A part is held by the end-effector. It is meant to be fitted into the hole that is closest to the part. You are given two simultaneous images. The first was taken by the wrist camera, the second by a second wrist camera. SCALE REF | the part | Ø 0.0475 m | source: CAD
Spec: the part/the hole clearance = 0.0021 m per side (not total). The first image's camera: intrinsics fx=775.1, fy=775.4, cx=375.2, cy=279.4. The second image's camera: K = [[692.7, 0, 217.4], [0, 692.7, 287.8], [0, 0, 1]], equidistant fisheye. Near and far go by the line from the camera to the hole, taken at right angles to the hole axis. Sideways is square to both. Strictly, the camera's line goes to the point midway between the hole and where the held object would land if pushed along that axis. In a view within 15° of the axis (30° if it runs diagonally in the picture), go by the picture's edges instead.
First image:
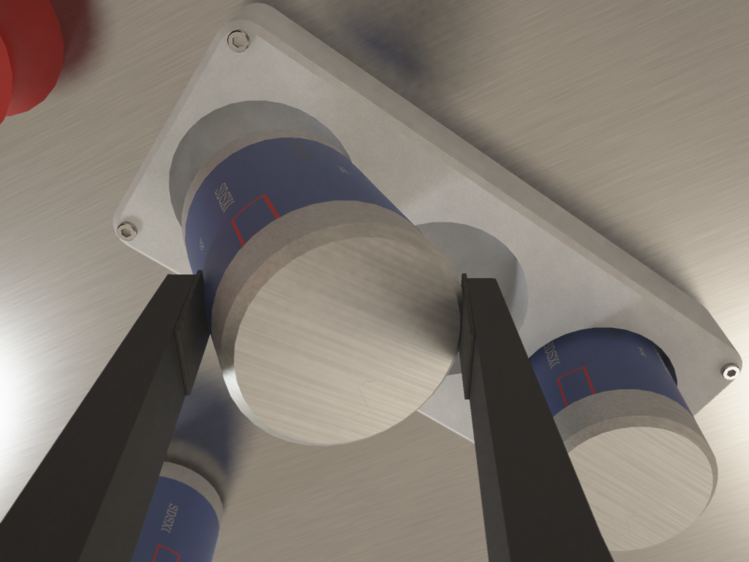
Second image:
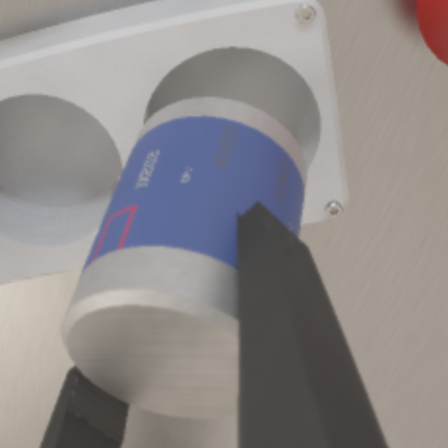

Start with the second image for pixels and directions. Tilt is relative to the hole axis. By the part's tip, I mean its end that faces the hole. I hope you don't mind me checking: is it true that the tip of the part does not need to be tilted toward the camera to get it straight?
Yes

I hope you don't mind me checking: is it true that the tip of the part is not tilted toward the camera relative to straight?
No

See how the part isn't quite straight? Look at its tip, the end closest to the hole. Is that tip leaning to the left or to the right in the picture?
Right

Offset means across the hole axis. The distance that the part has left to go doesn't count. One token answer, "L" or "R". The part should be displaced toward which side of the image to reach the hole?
R

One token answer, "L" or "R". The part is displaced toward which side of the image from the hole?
L

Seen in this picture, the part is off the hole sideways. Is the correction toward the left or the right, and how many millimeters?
Toward the right, 4.3 mm

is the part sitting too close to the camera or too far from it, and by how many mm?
too far from the camera, 2.7 mm
